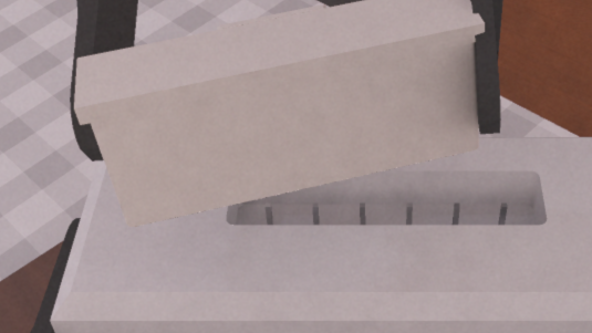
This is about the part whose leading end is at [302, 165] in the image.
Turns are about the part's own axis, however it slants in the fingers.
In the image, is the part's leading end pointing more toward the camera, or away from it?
away
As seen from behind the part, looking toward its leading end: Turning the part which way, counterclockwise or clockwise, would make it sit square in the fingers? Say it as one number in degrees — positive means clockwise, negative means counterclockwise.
14
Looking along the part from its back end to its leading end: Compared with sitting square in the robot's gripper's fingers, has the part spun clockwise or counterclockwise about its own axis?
counterclockwise
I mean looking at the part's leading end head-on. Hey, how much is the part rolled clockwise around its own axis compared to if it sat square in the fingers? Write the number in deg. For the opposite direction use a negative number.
14
